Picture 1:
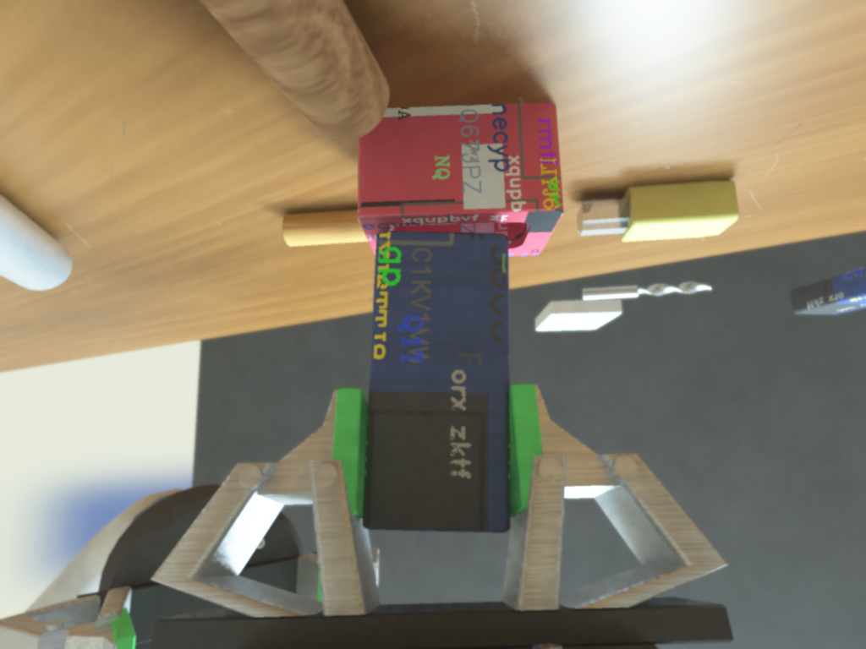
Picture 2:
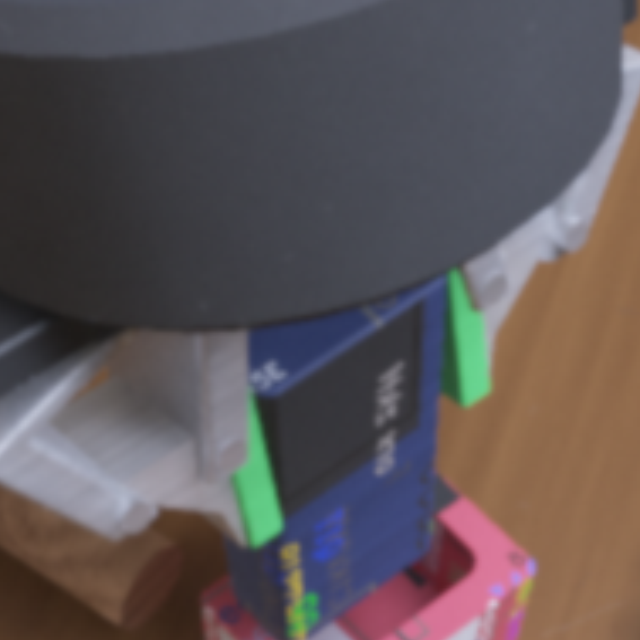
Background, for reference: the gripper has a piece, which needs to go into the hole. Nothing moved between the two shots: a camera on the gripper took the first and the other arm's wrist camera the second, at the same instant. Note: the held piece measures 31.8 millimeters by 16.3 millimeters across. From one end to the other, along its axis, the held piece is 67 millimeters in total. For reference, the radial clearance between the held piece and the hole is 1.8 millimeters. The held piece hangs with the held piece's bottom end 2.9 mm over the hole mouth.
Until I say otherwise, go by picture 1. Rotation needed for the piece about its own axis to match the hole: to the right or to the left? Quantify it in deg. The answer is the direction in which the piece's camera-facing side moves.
left, 1 degree
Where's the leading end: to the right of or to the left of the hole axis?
left
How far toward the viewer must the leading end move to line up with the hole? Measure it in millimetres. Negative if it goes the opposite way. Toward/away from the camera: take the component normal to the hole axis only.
-4.7
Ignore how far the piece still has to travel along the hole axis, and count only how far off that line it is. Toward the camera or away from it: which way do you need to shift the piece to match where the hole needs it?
Away
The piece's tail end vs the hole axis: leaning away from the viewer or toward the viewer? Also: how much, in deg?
toward, 1 degree
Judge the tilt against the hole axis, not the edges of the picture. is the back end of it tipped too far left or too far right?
left
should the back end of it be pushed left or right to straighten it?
right
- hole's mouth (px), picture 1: (459, 238)
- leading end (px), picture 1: (442, 243)
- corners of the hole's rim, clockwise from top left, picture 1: (386, 226), (533, 221), (521, 248), (395, 252)
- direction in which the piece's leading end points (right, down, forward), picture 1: [0.02, -0.98, 0.19]
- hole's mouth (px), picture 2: (369, 581)
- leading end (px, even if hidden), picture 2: (331, 568)
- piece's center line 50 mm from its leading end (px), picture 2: (324, 379)
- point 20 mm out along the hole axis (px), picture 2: (375, 514)
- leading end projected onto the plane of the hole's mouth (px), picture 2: (331, 578)
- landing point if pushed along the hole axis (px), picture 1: (441, 232)
